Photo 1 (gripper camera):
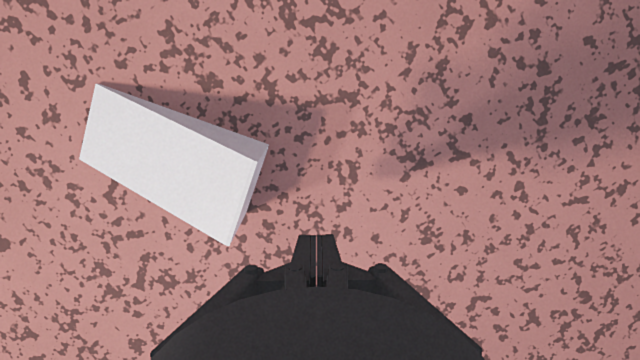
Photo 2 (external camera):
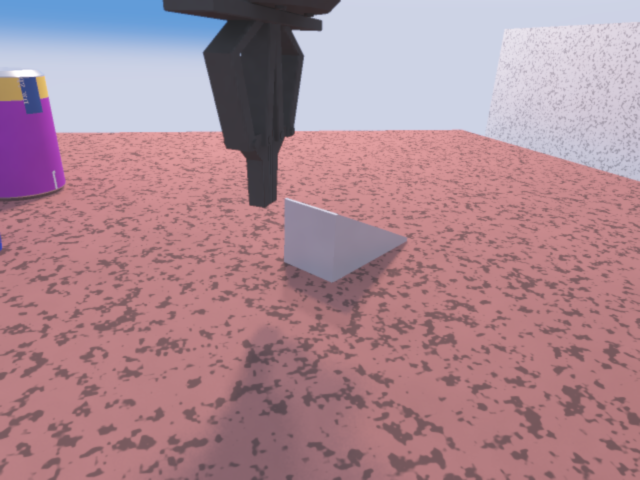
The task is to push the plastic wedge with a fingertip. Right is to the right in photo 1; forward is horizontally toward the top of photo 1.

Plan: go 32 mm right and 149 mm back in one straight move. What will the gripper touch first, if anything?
Nothing
